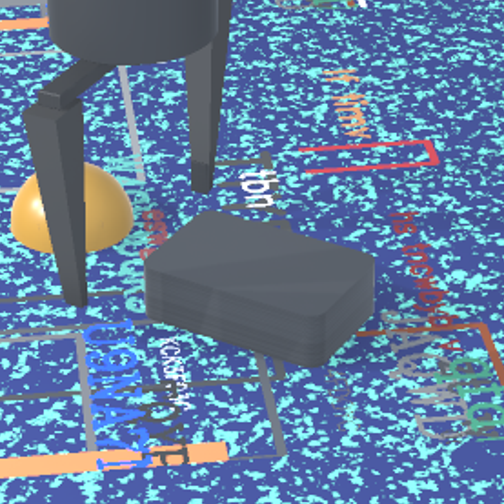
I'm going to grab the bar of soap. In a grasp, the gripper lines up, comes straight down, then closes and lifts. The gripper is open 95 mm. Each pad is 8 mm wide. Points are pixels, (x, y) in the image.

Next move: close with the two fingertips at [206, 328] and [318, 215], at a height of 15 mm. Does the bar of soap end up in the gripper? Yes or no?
Yes
